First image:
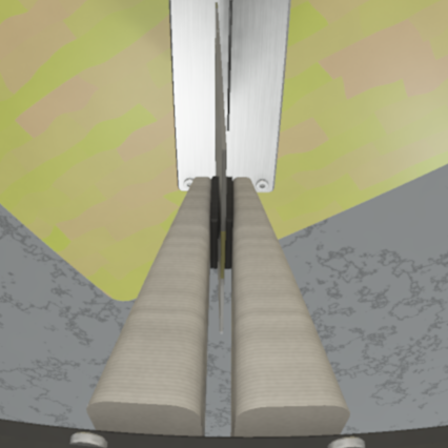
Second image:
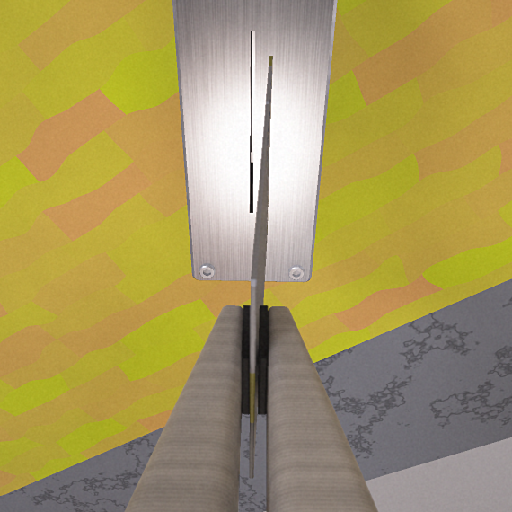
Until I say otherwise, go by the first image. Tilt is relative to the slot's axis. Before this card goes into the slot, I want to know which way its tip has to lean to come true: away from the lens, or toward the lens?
Toward the lens

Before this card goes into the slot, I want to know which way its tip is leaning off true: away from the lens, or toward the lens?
Away from the lens

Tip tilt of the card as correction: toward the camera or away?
As correction, the tip should be tilted 2° toward the camera.

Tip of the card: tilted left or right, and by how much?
Left by 2°

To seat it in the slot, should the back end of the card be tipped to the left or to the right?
left

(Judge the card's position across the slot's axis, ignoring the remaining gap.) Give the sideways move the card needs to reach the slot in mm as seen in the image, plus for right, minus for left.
+5 mm

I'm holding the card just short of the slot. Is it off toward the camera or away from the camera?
It's off toward the camera.

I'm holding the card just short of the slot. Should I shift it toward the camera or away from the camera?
I should shift it away from the camera.

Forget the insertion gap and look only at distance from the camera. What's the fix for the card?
Move it away from the camera.
